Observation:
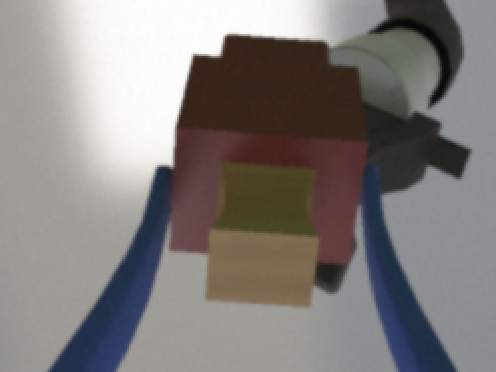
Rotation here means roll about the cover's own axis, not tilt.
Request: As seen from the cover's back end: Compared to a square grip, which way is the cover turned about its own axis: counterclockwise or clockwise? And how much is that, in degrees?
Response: Clockwise, 5°

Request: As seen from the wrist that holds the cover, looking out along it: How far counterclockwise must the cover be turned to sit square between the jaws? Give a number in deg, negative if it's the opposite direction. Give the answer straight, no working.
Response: 5

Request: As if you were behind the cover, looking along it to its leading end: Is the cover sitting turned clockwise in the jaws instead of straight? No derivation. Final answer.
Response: Yes

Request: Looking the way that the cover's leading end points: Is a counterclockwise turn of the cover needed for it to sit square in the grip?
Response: Yes

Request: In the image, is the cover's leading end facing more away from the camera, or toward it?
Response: Away
